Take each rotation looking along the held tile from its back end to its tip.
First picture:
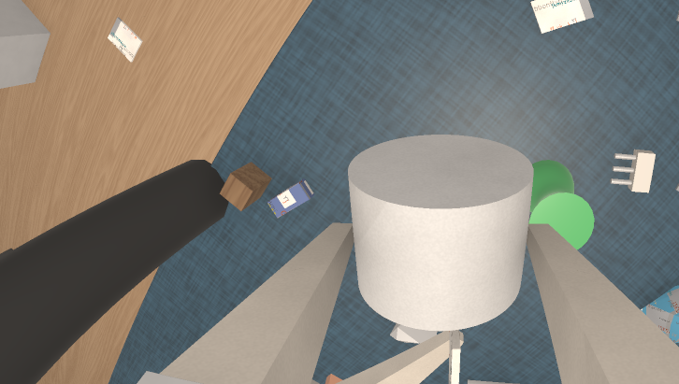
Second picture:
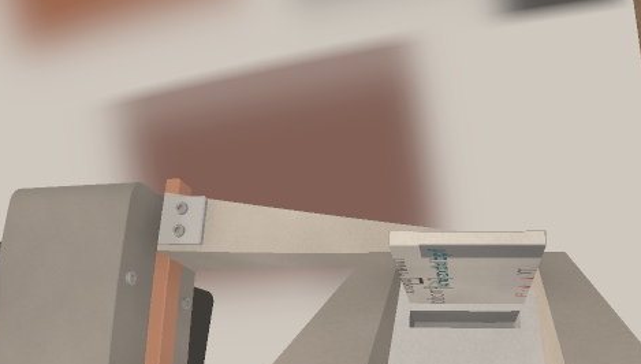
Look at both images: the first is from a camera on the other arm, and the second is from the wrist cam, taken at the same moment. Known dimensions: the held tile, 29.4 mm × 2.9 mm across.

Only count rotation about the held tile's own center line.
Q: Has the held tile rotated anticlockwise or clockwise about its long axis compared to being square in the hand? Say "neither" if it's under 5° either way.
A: neither
